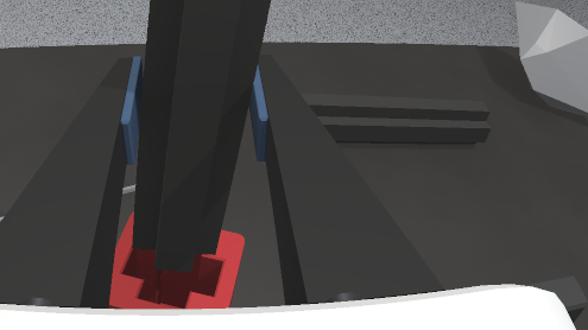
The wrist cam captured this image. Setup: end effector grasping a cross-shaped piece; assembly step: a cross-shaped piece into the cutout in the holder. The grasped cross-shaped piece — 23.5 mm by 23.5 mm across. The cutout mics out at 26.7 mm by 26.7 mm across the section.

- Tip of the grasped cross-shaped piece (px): (174, 238)
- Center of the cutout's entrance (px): (173, 266)
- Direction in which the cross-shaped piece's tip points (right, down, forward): [-0.13, 0.81, 0.57]
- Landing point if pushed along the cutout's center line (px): (173, 251)

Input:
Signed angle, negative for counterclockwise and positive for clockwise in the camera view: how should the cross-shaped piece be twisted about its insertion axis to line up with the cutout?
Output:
14°

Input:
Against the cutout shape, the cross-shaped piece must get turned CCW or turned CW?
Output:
CW

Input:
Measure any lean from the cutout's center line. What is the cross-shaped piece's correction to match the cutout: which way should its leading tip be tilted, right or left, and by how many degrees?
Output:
Right, 3 degrees

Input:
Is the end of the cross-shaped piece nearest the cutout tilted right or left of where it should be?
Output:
left

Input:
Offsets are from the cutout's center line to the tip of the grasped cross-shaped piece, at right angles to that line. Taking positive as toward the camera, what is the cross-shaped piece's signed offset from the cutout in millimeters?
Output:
-5.7 mm

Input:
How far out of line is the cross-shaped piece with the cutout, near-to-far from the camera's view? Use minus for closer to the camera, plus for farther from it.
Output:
+5.7 mm

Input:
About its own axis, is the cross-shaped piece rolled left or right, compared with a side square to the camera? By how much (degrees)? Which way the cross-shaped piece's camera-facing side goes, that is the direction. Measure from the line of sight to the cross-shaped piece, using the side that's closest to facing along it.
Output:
Right, 4 degrees

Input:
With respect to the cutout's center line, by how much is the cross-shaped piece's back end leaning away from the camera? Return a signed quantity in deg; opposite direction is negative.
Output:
0
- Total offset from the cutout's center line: 5.7 mm
